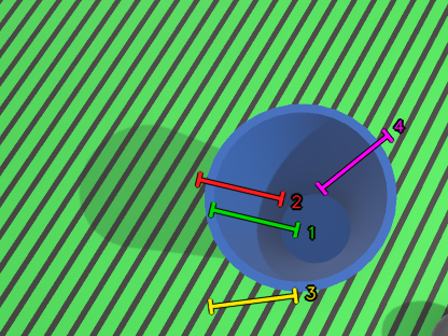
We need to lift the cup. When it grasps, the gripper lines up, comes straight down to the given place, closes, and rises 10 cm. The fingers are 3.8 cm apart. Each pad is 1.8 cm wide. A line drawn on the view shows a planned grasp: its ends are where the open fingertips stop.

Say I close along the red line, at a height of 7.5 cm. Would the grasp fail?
No.
